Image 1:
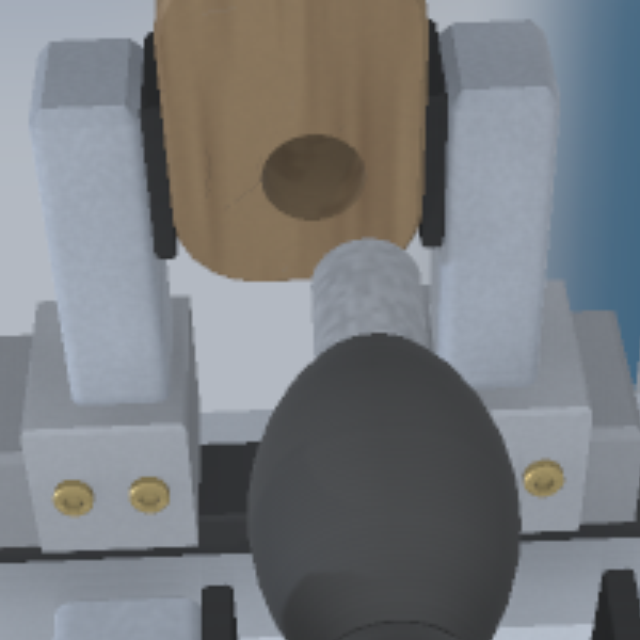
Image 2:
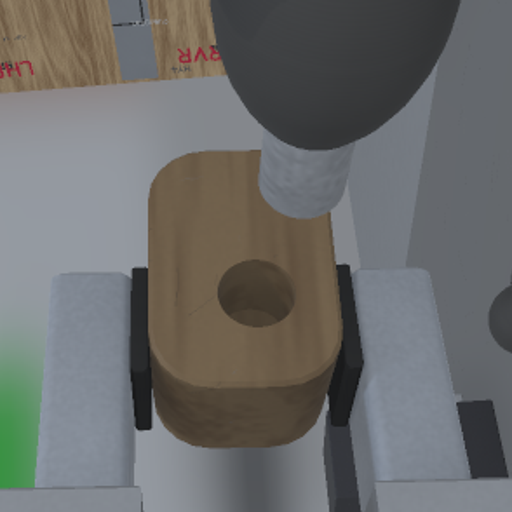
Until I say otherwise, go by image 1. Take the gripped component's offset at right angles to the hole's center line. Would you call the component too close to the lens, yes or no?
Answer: Yes
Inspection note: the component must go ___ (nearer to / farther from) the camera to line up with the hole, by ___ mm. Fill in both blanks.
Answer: Farther from, 3 mm
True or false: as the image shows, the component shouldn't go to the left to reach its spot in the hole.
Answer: False
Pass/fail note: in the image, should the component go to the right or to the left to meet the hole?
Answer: To the left
